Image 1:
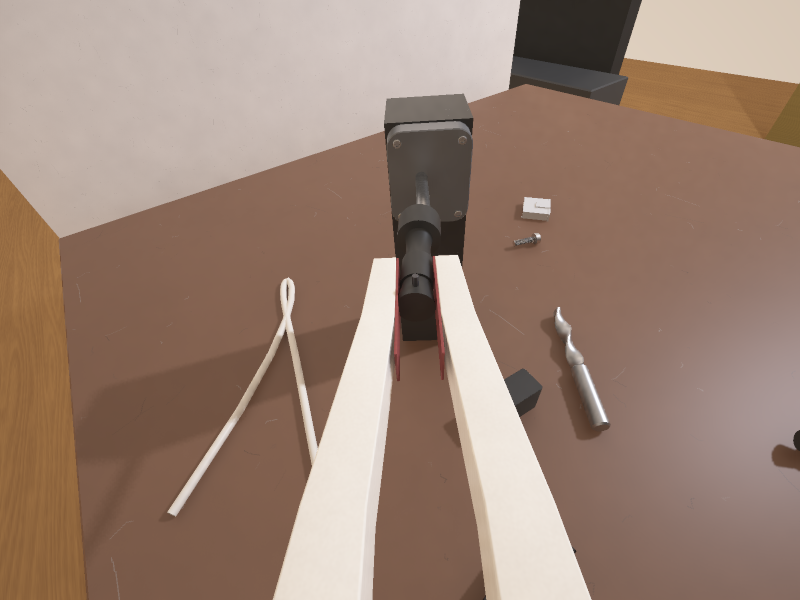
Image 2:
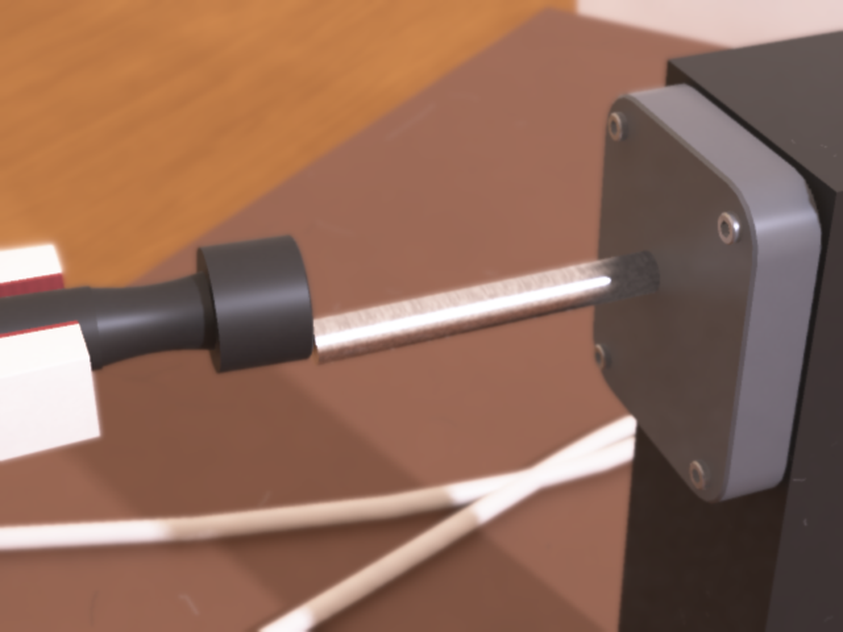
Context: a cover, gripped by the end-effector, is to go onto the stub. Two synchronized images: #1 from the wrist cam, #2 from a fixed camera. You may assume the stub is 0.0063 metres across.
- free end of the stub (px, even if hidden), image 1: (425, 233)
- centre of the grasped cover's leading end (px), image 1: (419, 222)
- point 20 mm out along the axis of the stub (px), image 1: (427, 263)
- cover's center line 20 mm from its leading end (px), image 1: (418, 251)
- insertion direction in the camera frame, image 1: [0.01, -0.70, 0.72]
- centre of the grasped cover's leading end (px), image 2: (299, 296)
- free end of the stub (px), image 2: (311, 343)
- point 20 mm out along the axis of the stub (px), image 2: (166, 374)
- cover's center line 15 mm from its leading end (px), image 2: (188, 313)
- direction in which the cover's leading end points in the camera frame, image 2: [0.96, -0.15, 0.25]
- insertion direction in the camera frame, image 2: [0.94, -0.20, 0.29]
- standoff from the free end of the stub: 0.6 mm
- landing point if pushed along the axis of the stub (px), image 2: (304, 295)
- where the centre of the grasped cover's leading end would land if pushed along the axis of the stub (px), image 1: (419, 221)
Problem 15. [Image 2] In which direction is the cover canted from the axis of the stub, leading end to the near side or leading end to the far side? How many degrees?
1.8 degrees to the near side
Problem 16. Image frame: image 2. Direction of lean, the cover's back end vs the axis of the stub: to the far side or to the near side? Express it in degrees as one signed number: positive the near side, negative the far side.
-1.8
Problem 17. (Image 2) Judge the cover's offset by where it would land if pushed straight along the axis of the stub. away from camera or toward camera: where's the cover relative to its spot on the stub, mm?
toward camera, 1.5 mm
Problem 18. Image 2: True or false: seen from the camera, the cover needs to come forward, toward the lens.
False
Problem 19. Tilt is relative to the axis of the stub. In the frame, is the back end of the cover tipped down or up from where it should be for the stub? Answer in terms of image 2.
up
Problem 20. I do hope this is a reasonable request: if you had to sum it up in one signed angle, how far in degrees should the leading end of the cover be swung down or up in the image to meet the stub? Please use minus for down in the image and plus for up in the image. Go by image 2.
+3.0°
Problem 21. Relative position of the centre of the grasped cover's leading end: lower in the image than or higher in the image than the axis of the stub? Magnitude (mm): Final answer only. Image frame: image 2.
6.5 mm higher
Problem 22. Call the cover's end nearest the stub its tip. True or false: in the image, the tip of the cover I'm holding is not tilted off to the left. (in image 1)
True
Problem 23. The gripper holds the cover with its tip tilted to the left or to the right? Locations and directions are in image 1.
The tip is tilted to the right.
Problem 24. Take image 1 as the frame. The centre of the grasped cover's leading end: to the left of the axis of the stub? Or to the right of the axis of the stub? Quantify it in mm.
2.2 mm left
